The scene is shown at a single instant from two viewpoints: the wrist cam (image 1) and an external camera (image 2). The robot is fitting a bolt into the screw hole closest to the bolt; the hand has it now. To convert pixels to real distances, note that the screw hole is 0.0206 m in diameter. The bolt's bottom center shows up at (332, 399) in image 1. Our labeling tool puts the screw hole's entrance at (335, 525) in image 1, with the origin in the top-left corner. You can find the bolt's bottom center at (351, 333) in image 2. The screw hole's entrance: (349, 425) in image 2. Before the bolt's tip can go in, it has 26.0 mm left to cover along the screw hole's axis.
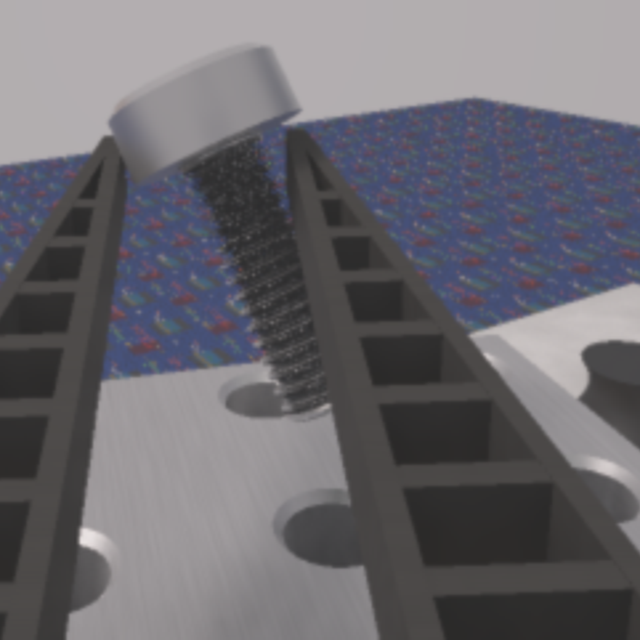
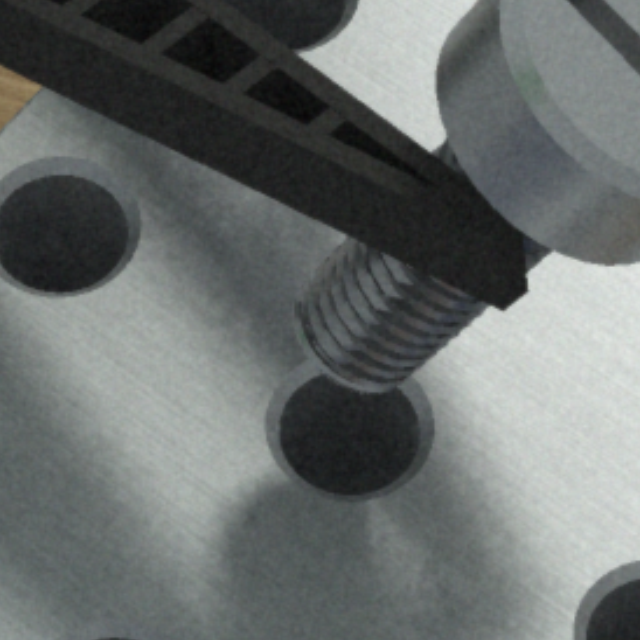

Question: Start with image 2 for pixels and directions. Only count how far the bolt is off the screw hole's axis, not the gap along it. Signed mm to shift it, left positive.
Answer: -1 mm
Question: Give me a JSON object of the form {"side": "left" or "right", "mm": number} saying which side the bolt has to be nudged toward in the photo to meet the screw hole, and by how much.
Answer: {"side": "right", "mm": 1}
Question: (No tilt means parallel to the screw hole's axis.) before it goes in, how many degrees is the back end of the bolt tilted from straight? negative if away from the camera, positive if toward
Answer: -6°
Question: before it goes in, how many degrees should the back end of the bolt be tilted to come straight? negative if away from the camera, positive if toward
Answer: +6°
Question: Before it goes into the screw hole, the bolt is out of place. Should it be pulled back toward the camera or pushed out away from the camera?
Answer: Pulled back
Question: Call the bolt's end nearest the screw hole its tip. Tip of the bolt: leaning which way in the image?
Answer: Left
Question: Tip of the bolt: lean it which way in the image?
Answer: Right
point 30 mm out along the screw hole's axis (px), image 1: (331, 377)
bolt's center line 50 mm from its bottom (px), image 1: (225, 162)
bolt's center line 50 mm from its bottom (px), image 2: (554, 143)
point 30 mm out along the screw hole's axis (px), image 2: (358, 323)
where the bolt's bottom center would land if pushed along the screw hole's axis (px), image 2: (344, 420)
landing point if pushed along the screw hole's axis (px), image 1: (335, 528)
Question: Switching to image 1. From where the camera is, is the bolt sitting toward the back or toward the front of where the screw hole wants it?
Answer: front
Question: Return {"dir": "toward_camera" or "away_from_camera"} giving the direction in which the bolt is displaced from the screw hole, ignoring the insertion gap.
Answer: {"dir": "toward_camera"}
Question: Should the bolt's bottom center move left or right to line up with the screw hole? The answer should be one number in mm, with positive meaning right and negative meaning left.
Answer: 0
